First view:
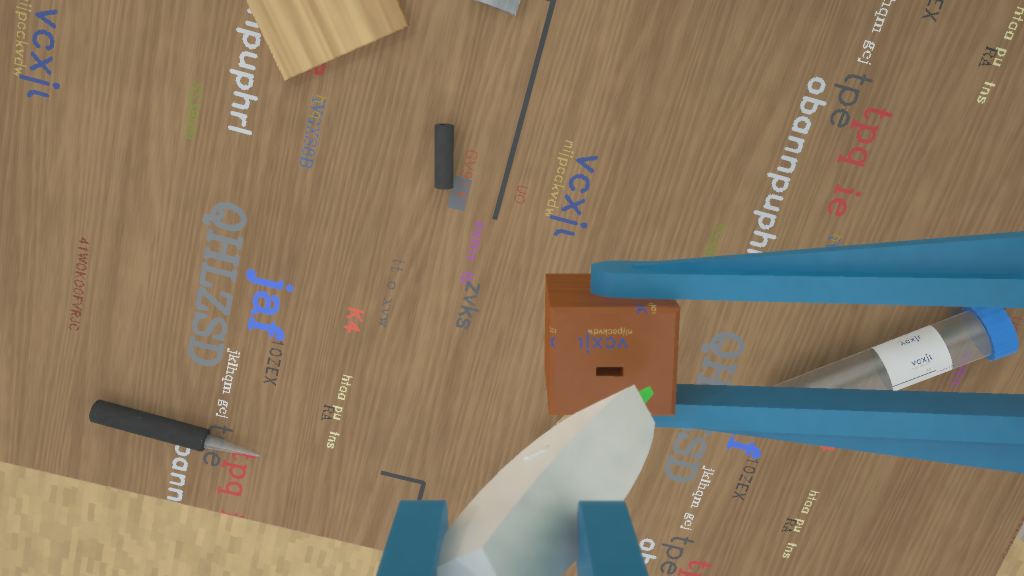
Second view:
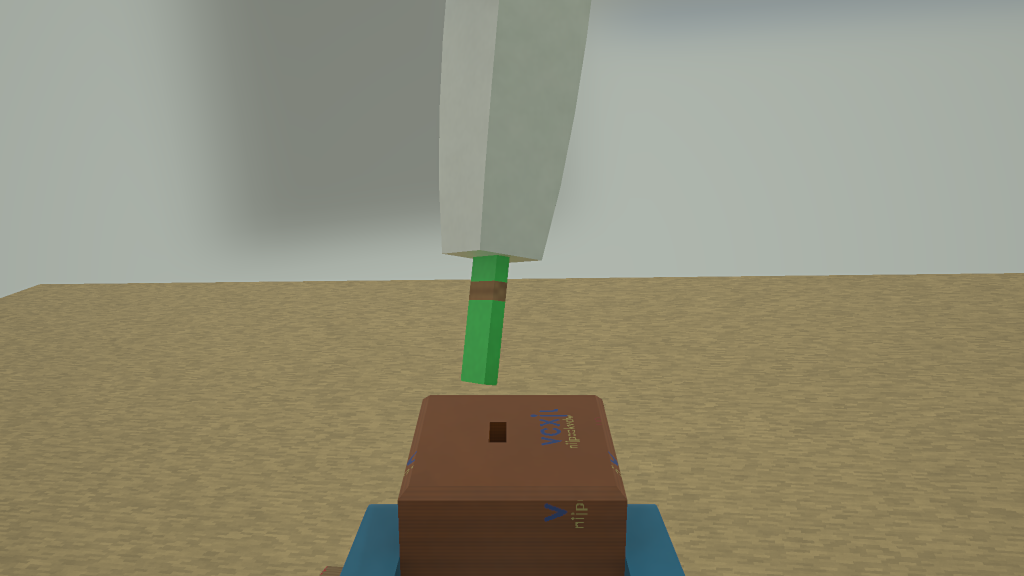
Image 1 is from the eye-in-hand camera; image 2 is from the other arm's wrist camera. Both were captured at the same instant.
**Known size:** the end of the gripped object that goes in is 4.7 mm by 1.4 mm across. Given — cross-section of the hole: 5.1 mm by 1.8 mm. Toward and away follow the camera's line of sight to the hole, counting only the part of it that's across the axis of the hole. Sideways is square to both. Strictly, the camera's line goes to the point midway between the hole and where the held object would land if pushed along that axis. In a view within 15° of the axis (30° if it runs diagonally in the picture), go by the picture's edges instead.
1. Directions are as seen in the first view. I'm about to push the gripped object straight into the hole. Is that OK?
Not yet. Tilt the gripped object's back end 17° right and 13° farther from the camera, pivoting on its leading end. Turn it 31° clockwise, as seen from its back end. Shift the gripped object 3.8 mm left and 3.3 mm closer to the camera. Then slide it straight in.
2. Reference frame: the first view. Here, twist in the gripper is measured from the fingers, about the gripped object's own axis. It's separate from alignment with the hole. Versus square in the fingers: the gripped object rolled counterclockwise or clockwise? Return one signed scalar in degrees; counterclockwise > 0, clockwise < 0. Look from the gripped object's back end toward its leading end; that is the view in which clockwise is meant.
30
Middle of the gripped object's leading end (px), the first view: (640, 394)
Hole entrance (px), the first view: (609, 371)
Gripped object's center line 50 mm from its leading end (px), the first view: (556, 490)
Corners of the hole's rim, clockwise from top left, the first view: (596, 366), (623, 366), (623, 376), (596, 376)
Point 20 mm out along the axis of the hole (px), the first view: (622, 412)
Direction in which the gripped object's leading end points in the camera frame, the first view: [0.34, -0.12, 0.93]
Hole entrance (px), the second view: (497, 431)
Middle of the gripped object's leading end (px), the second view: (478, 383)
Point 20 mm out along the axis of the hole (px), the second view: (496, 246)
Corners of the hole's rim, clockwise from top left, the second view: (489, 422), (506, 422), (506, 442), (488, 442)
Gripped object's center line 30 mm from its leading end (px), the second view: (508, 84)
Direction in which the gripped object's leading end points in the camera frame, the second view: [-0.10, 0.99, -0.08]
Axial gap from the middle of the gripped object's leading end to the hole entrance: 7.4 mm
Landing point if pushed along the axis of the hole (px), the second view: (479, 452)
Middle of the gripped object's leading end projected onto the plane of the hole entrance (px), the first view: (634, 380)
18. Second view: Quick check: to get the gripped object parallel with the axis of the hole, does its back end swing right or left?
Left
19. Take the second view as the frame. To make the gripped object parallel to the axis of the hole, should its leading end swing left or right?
Right
